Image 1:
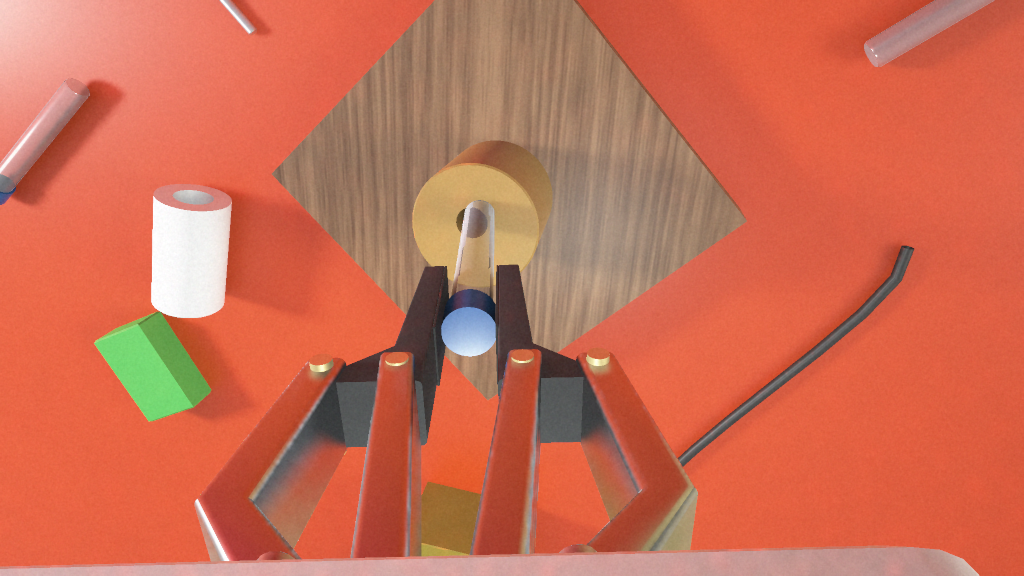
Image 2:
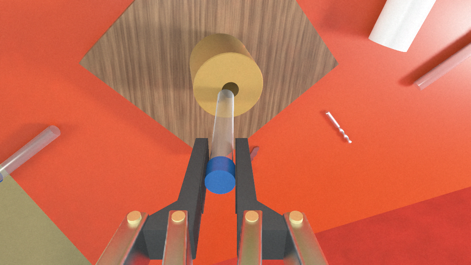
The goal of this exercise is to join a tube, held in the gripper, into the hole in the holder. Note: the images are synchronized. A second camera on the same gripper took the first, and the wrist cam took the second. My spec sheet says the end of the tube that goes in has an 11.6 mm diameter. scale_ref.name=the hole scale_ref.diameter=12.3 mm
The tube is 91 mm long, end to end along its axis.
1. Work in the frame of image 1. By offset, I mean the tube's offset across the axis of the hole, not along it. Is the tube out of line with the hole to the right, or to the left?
right
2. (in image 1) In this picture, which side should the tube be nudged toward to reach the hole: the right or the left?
It should be nudged toward the left.
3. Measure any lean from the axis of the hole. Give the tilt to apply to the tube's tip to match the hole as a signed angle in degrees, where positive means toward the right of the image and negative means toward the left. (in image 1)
+11°
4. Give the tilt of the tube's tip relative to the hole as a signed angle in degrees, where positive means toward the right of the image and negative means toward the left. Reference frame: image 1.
-11°
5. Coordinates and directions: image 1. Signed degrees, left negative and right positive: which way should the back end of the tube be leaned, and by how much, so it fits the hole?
-11°
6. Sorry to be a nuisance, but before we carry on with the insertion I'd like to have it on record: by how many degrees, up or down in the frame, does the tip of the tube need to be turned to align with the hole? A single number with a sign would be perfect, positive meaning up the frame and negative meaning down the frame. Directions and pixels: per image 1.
-2°
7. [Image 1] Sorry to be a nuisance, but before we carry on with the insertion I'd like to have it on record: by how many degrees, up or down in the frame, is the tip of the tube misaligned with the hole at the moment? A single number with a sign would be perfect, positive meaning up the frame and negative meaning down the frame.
+2°
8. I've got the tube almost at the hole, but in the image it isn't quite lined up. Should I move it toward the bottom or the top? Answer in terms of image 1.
bottom
